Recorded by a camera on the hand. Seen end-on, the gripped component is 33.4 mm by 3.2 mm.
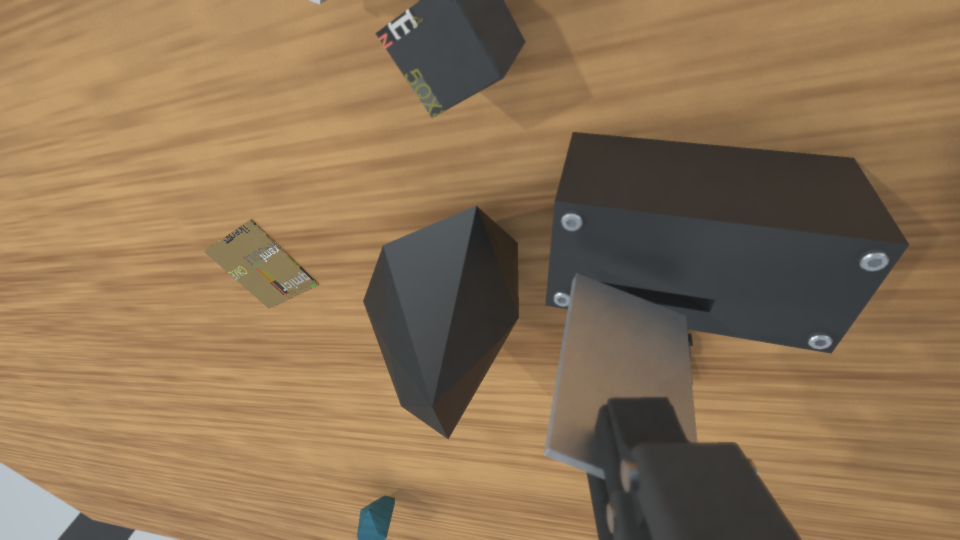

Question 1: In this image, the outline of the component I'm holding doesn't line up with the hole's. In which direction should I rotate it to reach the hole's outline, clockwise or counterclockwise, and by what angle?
Counterclockwise, 16.9°.

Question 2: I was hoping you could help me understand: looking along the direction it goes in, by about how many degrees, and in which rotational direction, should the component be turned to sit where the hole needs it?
16.9° counterclockwise

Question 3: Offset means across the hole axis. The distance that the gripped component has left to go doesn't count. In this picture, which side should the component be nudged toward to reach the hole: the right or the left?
It should be nudged toward the right.

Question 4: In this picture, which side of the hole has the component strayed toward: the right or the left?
It has strayed toward the left.

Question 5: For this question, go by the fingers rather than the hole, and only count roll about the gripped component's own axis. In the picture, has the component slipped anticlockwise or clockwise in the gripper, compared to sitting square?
clockwise

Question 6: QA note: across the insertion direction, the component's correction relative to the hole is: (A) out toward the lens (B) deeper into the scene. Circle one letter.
B

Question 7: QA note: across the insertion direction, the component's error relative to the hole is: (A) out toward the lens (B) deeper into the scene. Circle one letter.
A
